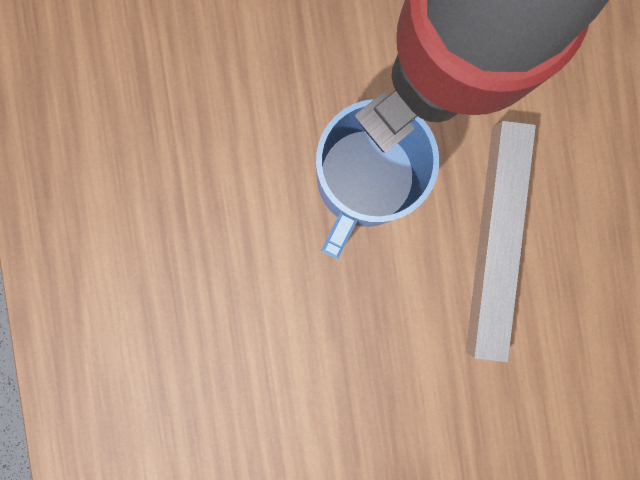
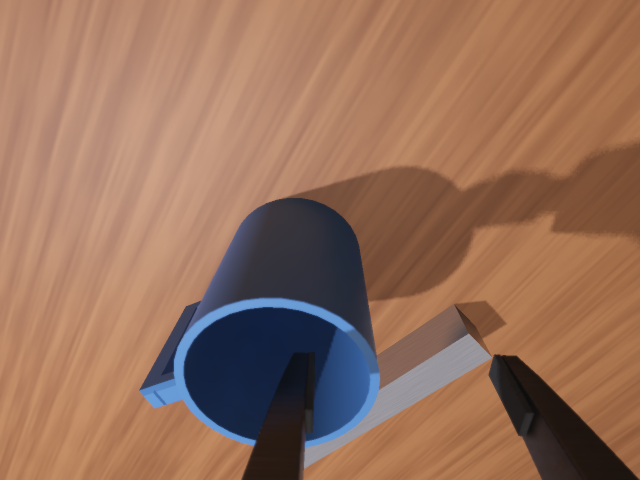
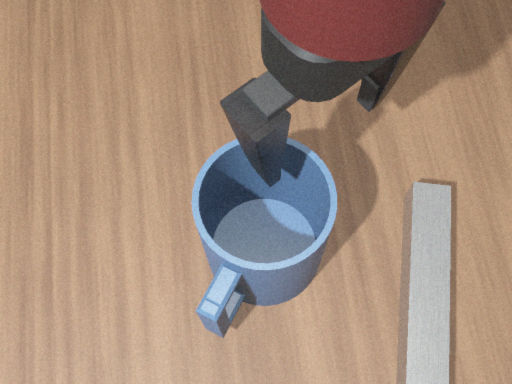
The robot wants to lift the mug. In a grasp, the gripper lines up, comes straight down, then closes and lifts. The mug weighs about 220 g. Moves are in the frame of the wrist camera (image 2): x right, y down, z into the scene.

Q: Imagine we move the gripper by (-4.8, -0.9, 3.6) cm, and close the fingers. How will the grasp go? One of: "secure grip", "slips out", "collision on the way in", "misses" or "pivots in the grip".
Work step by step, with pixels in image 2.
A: Open fingertips: (212, 315) and (349, 317)
Their height above the table: 5.6 cm
Way in: a finger hits the mug at (181, 369).
Answer: collision on the way in
